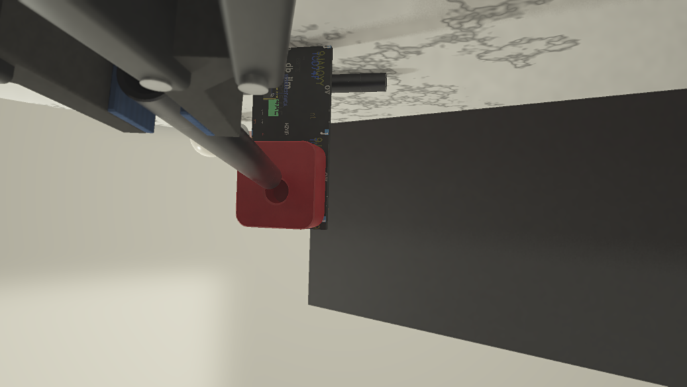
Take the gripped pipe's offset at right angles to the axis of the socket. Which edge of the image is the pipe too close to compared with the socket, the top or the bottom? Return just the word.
top

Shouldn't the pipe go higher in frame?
No

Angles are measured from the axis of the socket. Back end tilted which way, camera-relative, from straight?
Toward the camera.

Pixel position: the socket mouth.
(276, 190)

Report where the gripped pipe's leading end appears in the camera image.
(269, 176)

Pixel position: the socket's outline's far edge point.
(264, 189)

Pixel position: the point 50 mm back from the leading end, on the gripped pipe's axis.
(246, 157)

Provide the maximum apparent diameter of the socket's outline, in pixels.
25 px

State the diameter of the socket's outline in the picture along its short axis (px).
23 px

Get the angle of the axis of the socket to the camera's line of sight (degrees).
22 degrees

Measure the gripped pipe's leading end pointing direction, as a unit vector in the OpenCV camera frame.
[0.01, 0.12, 0.99]

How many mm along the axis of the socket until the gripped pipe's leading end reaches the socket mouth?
12 mm

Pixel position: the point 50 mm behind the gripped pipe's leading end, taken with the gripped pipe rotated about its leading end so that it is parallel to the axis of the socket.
(223, 170)

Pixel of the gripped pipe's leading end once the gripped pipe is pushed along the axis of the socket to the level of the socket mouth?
(277, 177)
